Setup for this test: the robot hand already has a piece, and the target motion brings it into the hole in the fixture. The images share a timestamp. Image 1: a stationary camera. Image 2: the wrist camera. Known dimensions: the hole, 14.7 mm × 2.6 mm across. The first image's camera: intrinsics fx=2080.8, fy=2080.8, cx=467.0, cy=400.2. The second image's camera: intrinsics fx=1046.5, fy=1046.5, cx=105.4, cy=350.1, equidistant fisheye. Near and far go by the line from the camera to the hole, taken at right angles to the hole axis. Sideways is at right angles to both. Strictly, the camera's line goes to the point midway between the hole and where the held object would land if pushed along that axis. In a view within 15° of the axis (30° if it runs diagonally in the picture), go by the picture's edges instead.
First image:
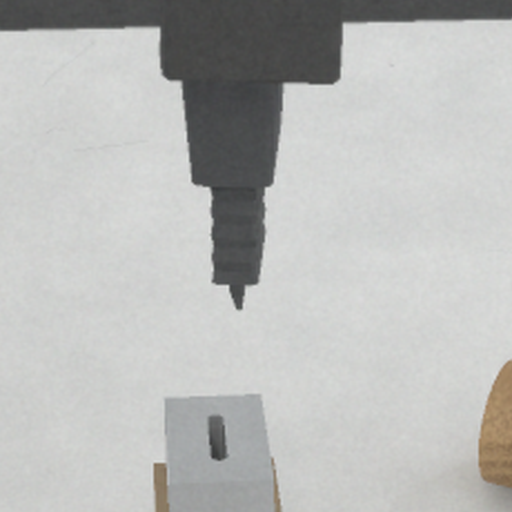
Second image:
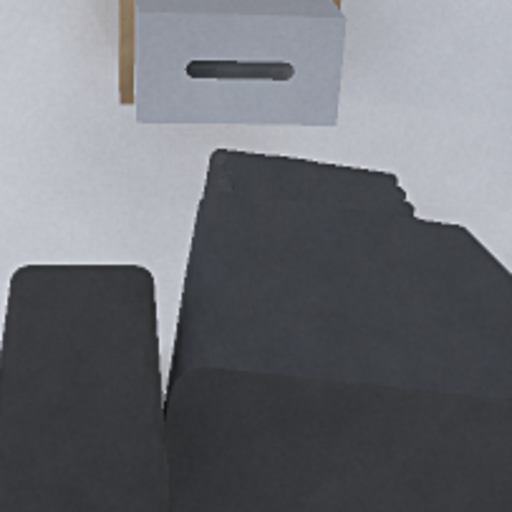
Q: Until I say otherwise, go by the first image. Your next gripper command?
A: Roll the piece 7° counterclockwise, as seen from its rear end. Move the piece 4 mm left and 4 mm toward the camera. Then push it straight in.

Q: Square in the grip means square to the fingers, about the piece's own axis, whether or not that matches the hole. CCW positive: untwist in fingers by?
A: +7°

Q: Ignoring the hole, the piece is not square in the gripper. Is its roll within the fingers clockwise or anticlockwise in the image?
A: Clockwise

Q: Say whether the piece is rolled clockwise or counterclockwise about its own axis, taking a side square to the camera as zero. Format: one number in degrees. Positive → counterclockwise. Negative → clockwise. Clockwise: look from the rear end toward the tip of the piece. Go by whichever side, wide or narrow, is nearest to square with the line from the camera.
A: -4
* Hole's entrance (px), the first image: (217, 437)
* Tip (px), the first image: (240, 302)
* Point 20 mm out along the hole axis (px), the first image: (214, 321)
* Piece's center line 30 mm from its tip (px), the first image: (237, 116)
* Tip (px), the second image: (290, 161)
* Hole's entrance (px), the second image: (240, 70)
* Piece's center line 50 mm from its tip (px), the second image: (387, 421)
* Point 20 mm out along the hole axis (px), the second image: (260, 124)
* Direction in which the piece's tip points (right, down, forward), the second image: [0.00, -0.55, 0.83]
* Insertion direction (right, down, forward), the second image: [0.00, -0.55, 0.83]
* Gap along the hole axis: 21 mm
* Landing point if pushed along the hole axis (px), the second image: (266, 99)
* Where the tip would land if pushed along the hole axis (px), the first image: (241, 424)
